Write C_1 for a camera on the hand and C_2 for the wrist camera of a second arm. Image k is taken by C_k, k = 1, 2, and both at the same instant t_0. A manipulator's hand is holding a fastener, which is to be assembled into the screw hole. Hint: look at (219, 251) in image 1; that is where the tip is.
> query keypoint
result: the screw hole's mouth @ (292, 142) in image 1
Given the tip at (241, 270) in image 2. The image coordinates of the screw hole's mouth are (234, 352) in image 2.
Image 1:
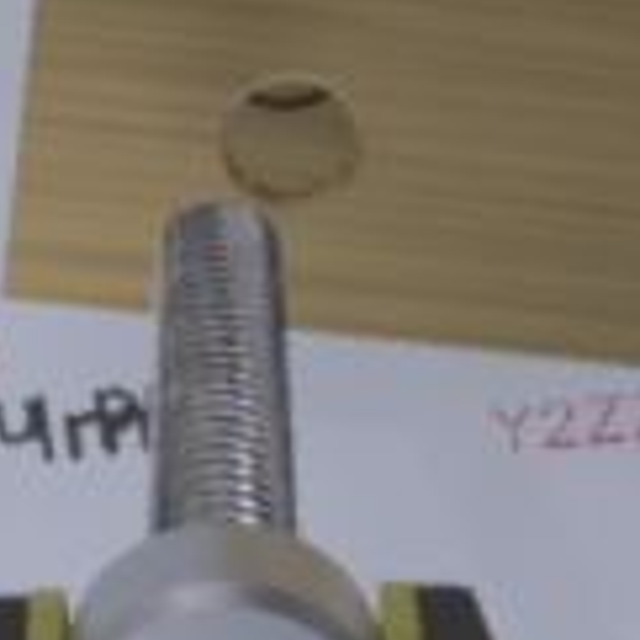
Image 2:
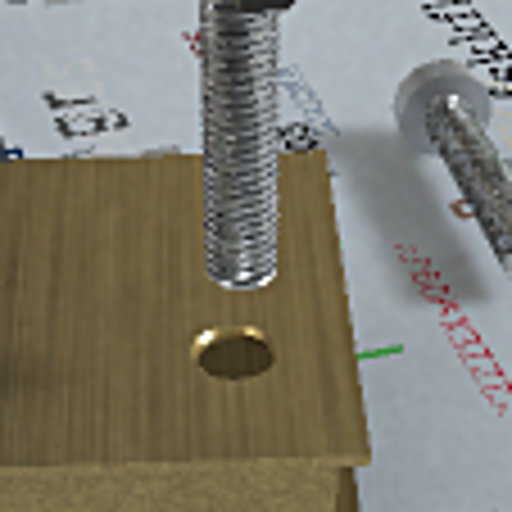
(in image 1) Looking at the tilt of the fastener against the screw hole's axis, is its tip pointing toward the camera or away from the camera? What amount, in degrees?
0°
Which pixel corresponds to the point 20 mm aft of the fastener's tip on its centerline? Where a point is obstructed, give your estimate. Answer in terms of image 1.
(220, 424)
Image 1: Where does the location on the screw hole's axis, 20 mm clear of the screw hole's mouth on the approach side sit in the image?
(302, 286)
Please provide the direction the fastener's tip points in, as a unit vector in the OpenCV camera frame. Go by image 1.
[-0.01, -0.28, 0.96]
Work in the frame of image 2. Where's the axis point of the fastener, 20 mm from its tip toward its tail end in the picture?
(239, 112)
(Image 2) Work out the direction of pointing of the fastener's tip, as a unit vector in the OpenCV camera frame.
[0.01, 0.82, 0.57]
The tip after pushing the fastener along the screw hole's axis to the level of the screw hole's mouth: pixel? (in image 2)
(242, 379)
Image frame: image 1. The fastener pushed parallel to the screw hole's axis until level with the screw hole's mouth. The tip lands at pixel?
(218, 144)
